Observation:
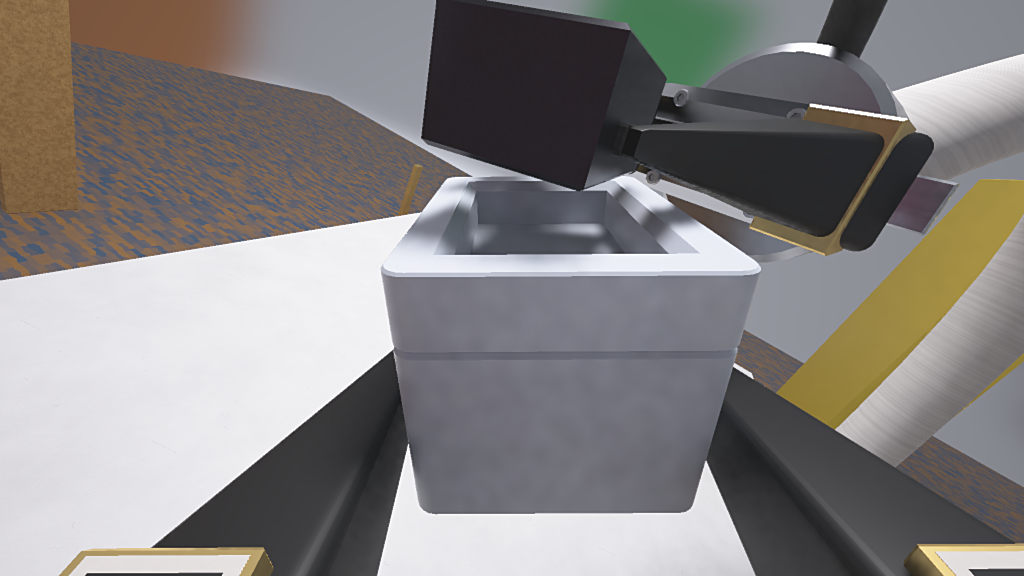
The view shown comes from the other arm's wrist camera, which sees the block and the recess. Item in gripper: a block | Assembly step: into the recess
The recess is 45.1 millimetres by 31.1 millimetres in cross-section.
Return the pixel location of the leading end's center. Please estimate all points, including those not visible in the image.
(546, 161)
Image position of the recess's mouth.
(550, 206)
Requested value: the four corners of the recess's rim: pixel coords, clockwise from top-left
(476, 182), (607, 182), (679, 248), (450, 249)
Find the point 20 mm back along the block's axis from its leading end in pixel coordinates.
(575, 41)
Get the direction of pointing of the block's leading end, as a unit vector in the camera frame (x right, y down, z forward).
[-0.21, 0.88, 0.43]
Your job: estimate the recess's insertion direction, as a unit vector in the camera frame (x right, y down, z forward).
[0.01, 0.90, 0.44]
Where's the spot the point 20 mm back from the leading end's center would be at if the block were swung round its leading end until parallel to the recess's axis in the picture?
(549, 38)
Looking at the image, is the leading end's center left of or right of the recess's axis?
Left
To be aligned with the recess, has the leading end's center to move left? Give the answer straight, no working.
No
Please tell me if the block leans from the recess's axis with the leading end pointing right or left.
Left
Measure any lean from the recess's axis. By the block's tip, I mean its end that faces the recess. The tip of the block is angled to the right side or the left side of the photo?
It is angled to the left side.
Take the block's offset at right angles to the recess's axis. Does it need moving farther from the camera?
No.
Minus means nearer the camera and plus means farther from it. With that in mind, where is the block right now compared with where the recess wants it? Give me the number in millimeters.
+5.7 mm
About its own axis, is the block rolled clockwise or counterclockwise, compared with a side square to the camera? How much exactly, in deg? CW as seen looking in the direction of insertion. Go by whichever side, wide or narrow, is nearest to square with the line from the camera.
Clockwise, 20°
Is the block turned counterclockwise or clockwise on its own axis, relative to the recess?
Clockwise
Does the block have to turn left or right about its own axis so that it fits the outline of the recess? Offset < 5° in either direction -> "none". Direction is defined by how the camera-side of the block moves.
Right
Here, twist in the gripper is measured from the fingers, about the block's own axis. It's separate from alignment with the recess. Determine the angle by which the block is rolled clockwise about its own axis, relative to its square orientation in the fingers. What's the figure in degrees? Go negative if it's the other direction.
-24
